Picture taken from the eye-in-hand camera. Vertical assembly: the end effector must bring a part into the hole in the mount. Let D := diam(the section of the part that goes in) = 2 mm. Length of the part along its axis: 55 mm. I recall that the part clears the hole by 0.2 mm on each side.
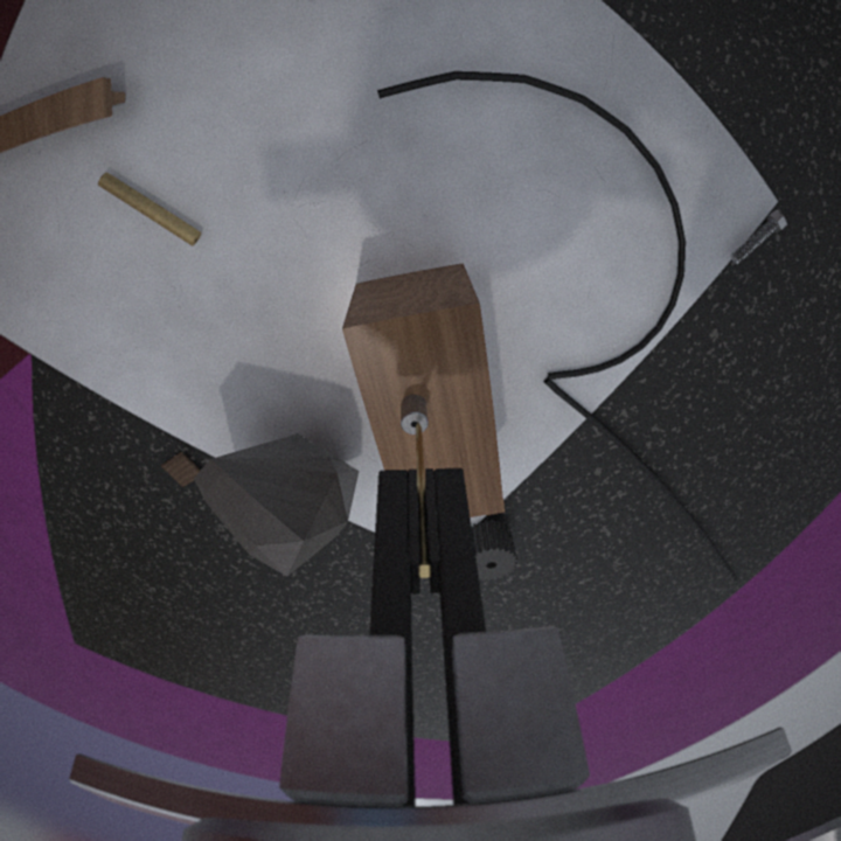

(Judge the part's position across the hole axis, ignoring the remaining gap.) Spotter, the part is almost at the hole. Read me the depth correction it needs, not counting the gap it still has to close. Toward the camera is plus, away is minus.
-1 mm
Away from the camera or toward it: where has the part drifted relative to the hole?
Toward it
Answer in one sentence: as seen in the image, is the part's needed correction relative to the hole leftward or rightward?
Its needed correction is leftward.
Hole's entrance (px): [414, 424]
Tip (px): [418, 422]
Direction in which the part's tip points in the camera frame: [-0.03, -0.57, 0.82]
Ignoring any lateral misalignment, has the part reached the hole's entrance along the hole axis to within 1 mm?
Yes
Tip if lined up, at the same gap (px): [414, 424]
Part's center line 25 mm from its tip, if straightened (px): [420, 477]
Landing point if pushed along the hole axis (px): [418, 422]
